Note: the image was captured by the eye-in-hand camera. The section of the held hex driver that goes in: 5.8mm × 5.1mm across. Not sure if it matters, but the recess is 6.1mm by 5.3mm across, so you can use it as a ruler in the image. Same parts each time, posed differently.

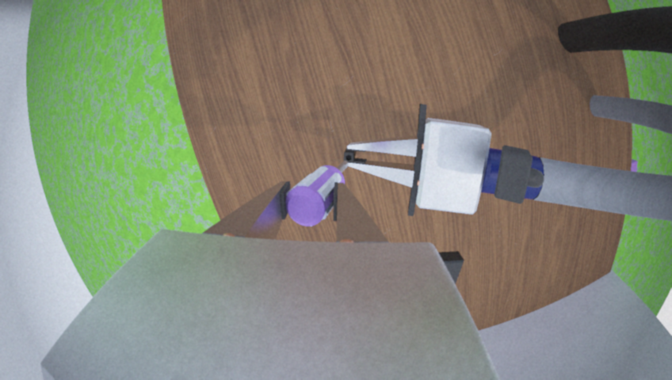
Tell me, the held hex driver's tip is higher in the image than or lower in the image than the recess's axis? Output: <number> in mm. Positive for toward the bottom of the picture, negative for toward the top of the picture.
-1.4
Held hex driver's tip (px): (345, 163)
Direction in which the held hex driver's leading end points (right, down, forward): [0.27, -0.34, 0.90]

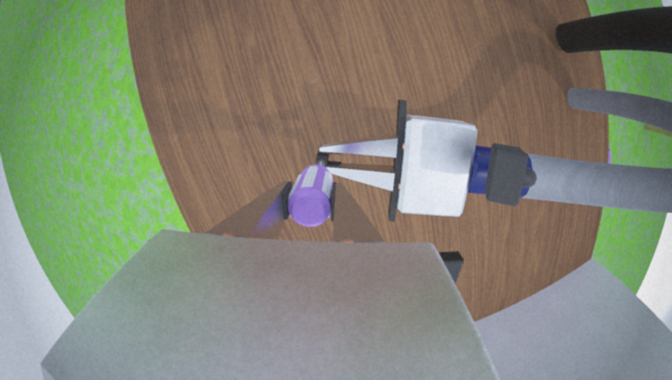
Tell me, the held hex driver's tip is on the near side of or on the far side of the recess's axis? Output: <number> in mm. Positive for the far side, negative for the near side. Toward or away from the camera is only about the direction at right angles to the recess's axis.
0.0
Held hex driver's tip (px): (321, 161)
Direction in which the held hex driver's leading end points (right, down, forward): [0.02, -0.37, 0.93]
